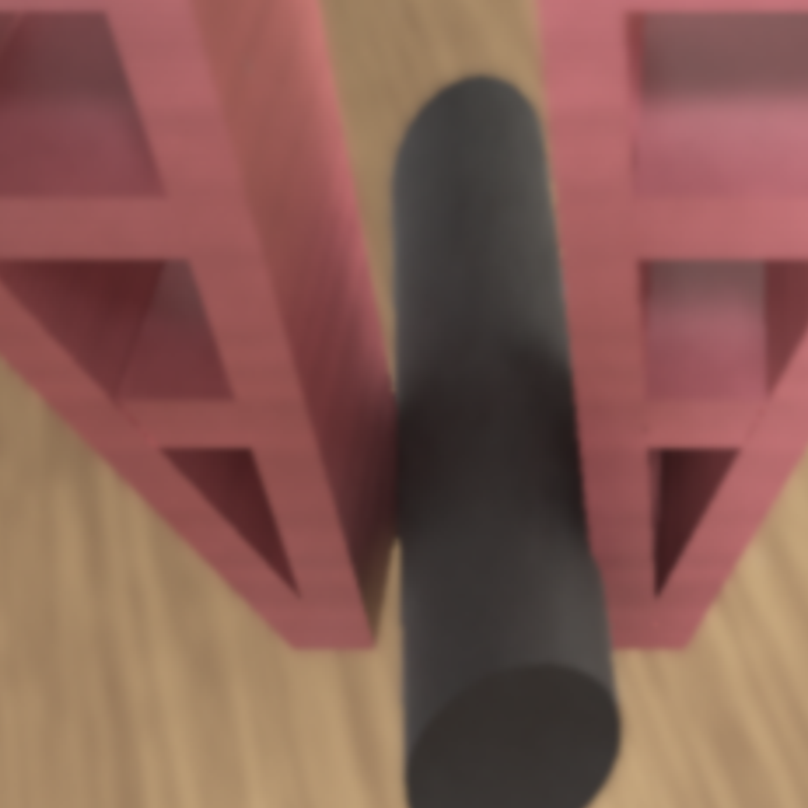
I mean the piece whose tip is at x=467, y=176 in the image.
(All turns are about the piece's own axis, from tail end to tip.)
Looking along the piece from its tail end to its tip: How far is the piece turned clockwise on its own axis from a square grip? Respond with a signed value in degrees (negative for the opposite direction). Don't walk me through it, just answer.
19
